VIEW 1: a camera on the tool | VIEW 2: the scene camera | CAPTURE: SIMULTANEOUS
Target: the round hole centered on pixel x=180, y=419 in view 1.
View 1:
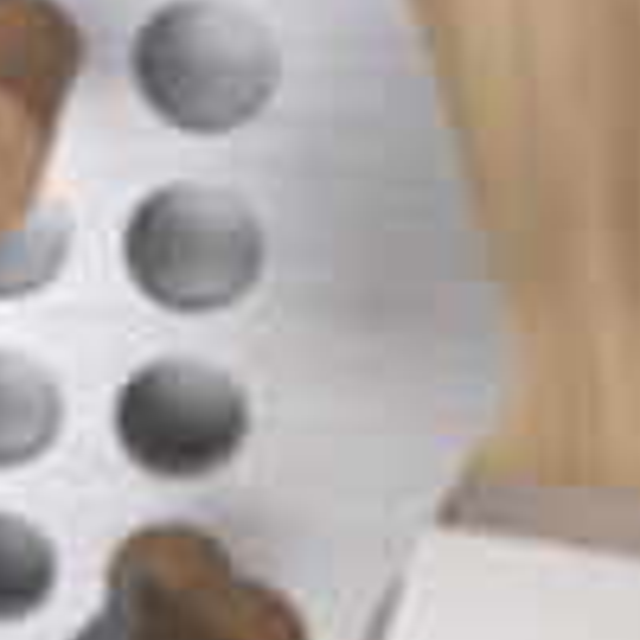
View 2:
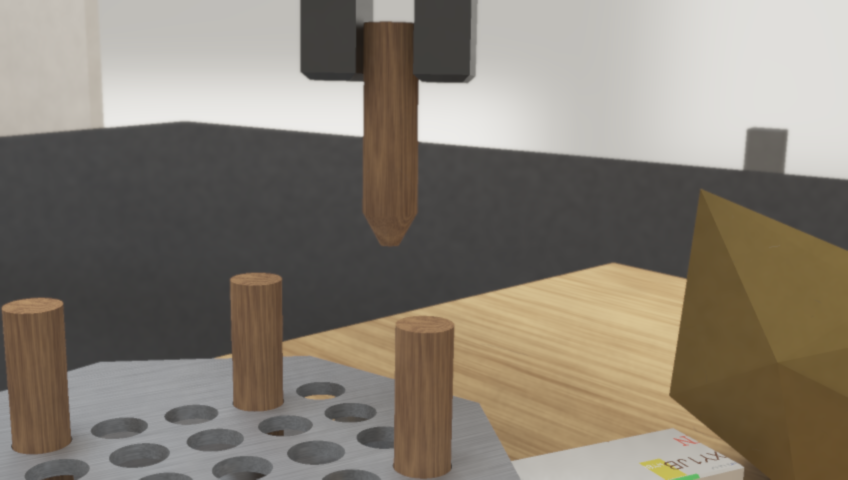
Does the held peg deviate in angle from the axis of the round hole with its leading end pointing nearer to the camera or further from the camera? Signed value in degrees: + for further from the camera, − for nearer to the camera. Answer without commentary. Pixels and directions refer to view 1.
+3
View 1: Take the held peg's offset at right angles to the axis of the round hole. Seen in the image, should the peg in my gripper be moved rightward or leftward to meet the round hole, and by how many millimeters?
Leftward, 4 mm
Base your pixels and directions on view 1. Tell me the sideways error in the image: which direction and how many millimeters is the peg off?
Right, 4 mm
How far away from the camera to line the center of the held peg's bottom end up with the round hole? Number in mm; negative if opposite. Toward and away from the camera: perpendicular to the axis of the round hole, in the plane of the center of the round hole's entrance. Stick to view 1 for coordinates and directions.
+5
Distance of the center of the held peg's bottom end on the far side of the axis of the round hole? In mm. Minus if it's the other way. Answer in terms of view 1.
-5
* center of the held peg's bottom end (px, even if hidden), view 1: [221, 605]
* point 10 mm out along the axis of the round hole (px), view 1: [177, 465]
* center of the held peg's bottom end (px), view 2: [389, 244]
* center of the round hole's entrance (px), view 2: [384, 437]
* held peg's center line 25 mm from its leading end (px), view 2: [390, 136]
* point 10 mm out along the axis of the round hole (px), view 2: [384, 397]
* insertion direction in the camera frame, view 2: [-0.02, 0.98, 0.21]
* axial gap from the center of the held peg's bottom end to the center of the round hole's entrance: 45 mm
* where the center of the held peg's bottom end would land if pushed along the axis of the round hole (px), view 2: [387, 425]
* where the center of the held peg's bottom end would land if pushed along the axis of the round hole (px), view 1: [227, 369]
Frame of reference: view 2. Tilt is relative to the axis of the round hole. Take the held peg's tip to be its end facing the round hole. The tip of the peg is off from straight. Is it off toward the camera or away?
toward
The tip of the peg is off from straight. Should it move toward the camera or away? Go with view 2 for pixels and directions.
away
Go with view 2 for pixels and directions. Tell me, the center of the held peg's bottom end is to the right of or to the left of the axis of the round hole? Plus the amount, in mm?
right, 1 mm
